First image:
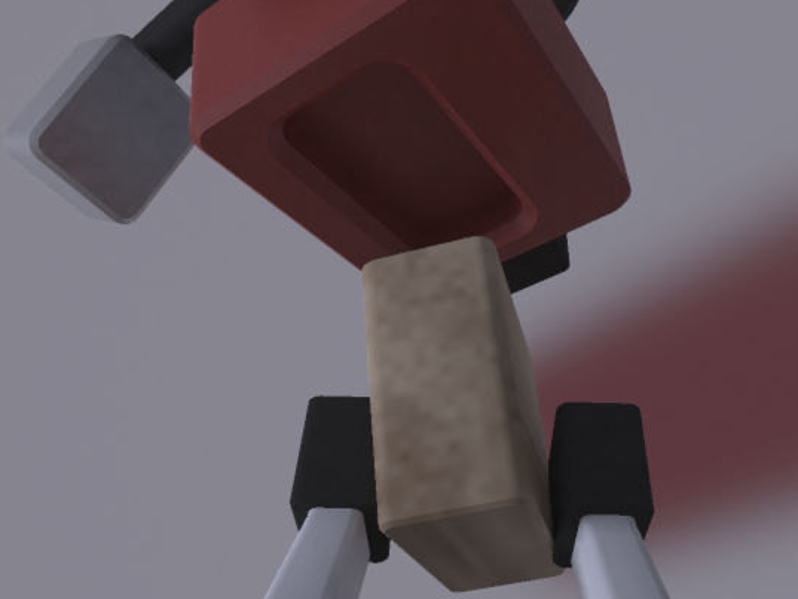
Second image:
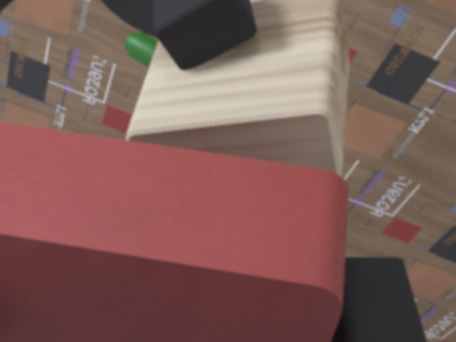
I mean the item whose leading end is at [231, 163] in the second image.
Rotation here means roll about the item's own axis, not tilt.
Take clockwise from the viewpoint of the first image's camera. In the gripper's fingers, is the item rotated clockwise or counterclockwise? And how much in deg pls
counterclockwise, 13 degrees

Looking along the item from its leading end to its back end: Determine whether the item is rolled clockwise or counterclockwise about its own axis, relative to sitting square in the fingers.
clockwise
